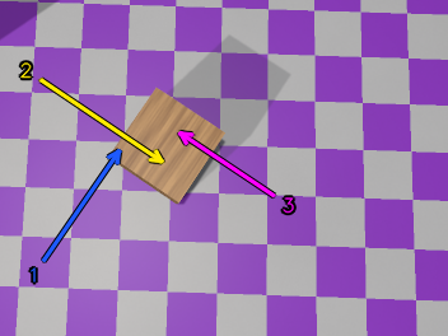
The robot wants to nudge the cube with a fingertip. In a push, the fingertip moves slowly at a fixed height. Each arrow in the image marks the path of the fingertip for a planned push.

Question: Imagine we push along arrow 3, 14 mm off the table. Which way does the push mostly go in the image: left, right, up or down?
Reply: left

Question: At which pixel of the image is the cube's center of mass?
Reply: (167, 148)

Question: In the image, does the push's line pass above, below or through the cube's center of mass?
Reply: Above it

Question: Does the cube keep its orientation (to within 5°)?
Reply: No
